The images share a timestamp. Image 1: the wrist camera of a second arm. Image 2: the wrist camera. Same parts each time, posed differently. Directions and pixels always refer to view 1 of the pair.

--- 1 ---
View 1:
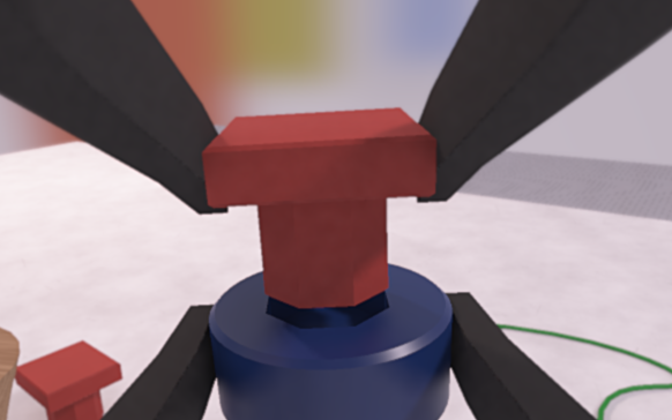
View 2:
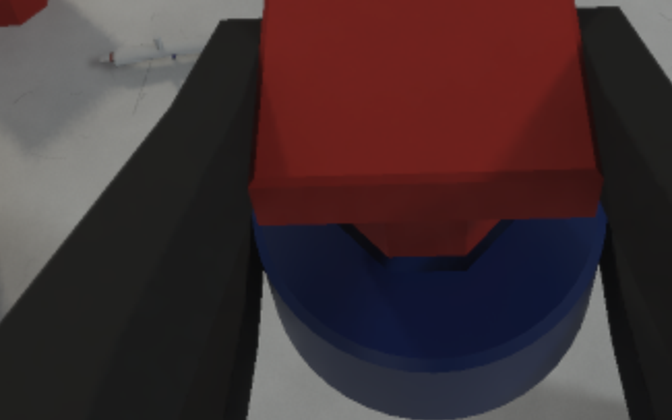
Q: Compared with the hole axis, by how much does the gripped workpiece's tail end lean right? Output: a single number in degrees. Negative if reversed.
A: 0
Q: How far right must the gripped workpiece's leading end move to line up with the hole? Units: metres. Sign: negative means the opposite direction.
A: 0.000
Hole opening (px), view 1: [326, 299]

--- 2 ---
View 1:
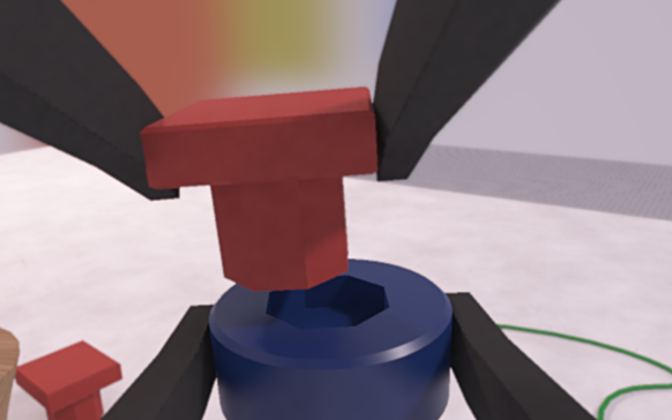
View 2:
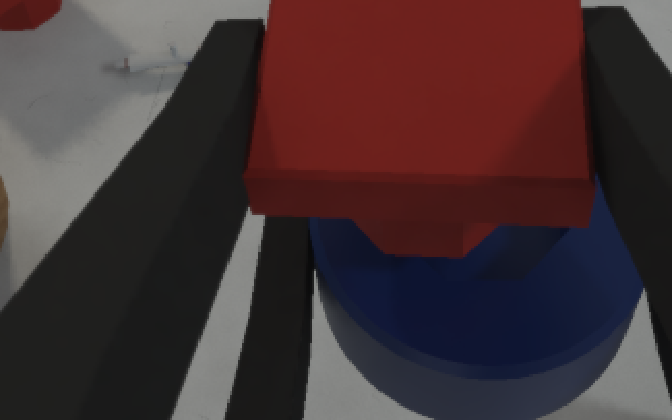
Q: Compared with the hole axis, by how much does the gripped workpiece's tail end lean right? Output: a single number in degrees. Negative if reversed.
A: -2
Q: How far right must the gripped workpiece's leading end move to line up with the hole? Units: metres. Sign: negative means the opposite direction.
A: 0.010
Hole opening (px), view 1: [326, 299]

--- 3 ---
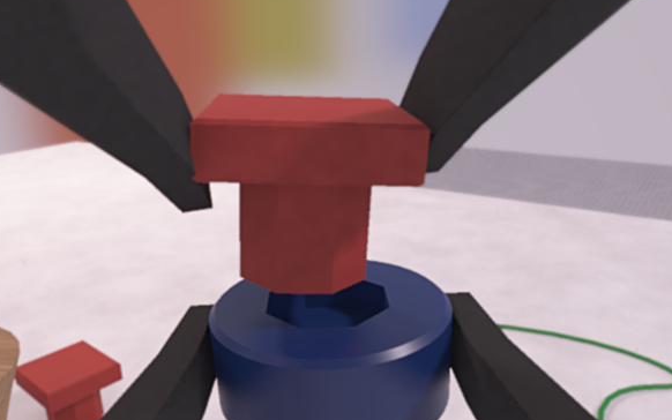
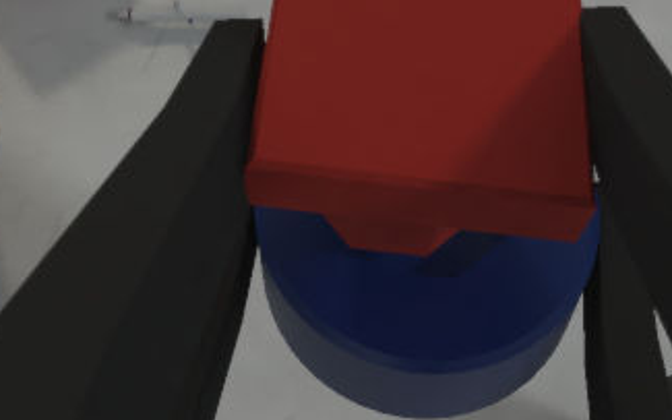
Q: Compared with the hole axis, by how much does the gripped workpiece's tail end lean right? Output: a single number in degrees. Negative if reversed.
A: 5
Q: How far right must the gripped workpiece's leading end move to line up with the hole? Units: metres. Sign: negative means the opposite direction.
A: 0.006
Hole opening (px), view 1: [326, 299]
